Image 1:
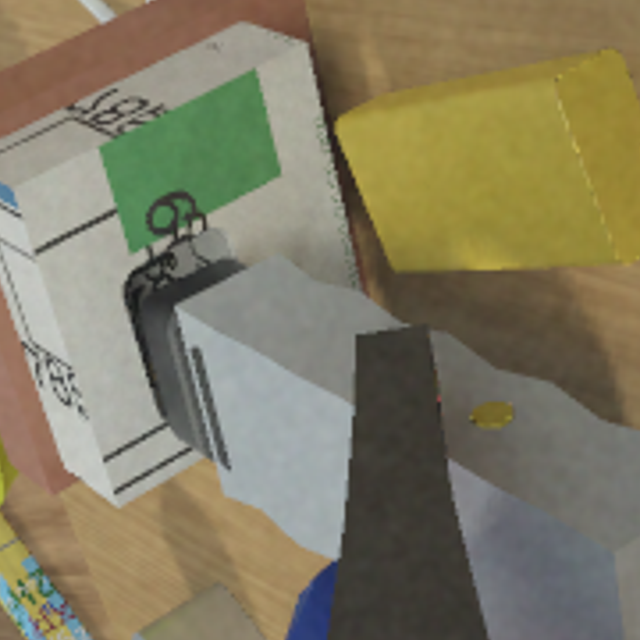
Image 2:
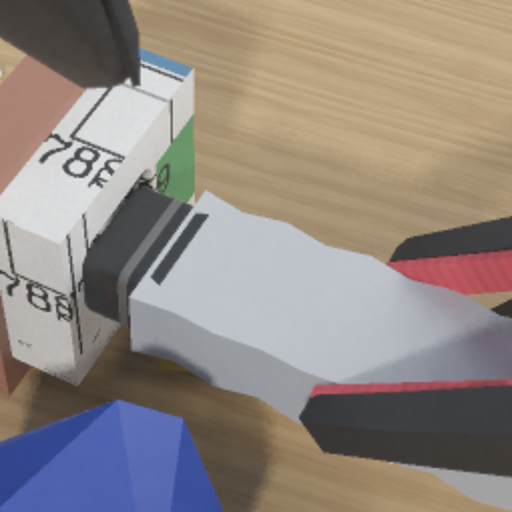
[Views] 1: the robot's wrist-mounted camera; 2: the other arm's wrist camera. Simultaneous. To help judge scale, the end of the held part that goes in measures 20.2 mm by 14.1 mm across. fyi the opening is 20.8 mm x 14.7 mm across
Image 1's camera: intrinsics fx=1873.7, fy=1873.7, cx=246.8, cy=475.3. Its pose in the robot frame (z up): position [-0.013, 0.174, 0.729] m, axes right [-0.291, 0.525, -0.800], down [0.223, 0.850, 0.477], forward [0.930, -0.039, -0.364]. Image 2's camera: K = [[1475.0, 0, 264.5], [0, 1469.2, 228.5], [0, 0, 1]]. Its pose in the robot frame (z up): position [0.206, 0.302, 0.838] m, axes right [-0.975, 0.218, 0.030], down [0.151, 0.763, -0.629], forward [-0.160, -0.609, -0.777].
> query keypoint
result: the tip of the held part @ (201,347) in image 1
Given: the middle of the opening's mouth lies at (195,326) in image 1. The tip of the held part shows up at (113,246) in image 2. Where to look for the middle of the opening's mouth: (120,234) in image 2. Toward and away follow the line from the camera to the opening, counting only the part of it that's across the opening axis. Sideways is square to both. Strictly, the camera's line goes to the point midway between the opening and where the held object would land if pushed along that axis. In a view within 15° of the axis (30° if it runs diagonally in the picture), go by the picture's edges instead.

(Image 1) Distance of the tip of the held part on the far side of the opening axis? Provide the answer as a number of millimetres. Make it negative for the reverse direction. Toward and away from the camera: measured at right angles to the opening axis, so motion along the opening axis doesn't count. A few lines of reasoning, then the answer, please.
Image 1: leading end at (201,347), opening at (195,326)
Image 2: leading end at (113,246), opening at (120,234)
Let g be the gap along the axis, d the offset away from image 1's camera, and s the offset downward in image 1
s ≈ 1.8 mm
In image 1 it looks 1.8 mm out along the axis: 0.61 g + 0.79 d - 0.01 s = 1.8
In image 2 it looks -0.4 mm out along the axis: 0.94 g + 0.02 d - 0.34 s = -0.4
Solving: g = 0.2 mm, d = 2.2 mm
So: 2.2
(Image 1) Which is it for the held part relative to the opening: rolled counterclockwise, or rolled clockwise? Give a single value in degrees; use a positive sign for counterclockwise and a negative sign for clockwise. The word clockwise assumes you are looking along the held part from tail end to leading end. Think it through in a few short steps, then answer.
Across its leading end, its midline runs from (154,371) to (246,323)
Matched to the opening, that would run from (154,373) to (246,322)
So it's rolled about 2° clockwise
So: -2
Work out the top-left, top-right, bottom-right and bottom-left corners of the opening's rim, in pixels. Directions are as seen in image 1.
(120,278), (224,222), (264,371), (166,427)
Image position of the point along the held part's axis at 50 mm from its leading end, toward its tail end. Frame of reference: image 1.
(473,504)
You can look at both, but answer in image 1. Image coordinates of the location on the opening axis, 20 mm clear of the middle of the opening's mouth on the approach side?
(292,381)
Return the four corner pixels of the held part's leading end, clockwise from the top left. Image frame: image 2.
(140,181), (142,233), (85,310), (81,260)
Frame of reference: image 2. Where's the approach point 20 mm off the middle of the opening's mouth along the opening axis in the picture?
(226,278)
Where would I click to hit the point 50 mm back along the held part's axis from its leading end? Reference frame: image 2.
(388,361)
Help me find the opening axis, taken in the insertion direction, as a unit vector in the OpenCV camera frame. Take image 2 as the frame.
[-0.90, -0.36, 0.26]
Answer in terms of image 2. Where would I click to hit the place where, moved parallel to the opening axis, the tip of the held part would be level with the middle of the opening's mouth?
(112,245)
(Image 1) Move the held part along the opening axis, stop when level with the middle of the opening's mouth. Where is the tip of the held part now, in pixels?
(200,346)
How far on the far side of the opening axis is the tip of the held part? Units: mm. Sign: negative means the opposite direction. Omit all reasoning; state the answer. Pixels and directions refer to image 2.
-1.6
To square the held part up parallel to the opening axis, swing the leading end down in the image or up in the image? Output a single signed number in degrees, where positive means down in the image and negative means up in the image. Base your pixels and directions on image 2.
0
